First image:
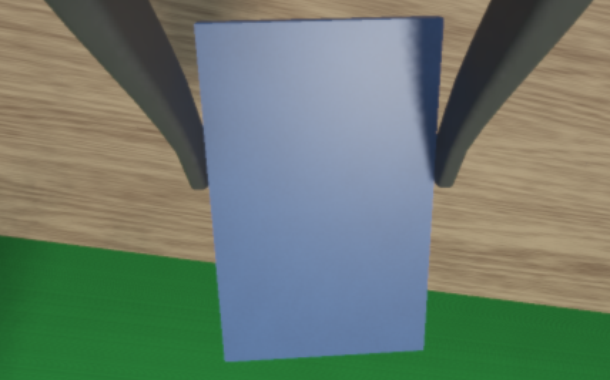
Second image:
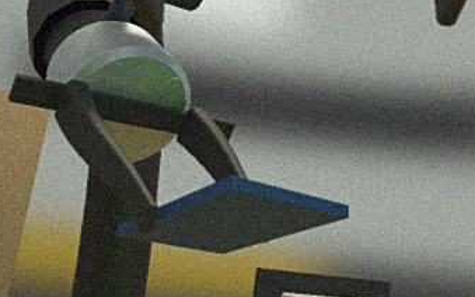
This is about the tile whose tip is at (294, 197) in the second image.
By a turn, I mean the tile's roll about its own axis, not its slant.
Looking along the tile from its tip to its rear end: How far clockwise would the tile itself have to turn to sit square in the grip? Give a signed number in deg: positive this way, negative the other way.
-5
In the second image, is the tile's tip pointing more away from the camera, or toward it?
toward
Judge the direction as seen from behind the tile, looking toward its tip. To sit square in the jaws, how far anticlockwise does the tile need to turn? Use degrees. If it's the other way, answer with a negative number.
-5
